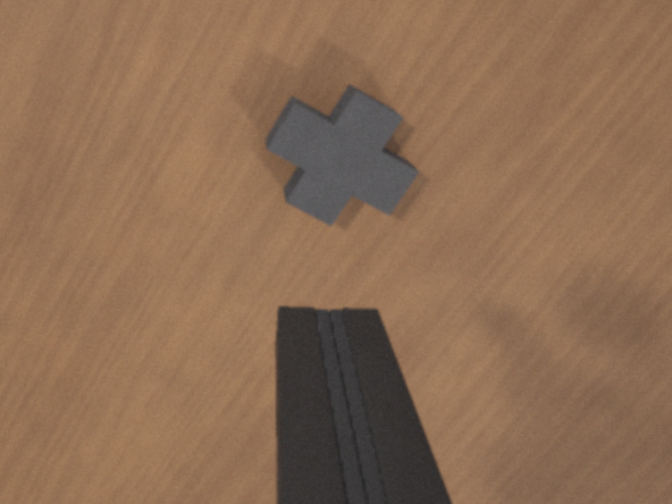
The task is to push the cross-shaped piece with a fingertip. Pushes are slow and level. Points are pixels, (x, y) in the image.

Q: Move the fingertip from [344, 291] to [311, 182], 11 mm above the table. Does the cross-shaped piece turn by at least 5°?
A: Yes.

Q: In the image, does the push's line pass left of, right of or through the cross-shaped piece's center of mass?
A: Left of it
